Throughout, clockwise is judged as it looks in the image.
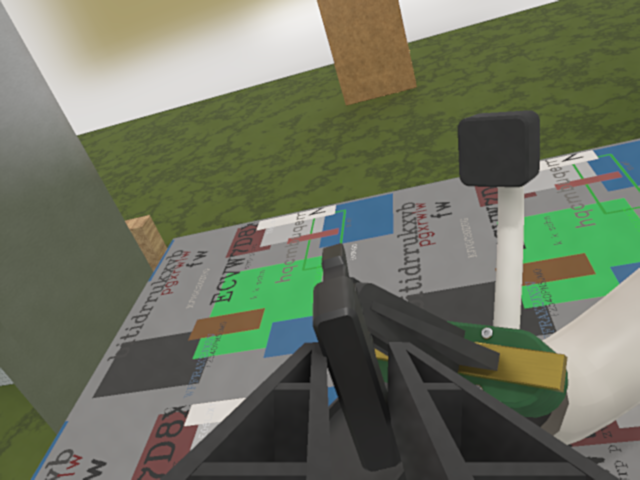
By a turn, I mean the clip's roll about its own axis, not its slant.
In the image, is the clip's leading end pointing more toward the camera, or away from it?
away
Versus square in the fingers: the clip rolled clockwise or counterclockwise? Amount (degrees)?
17° counterclockwise
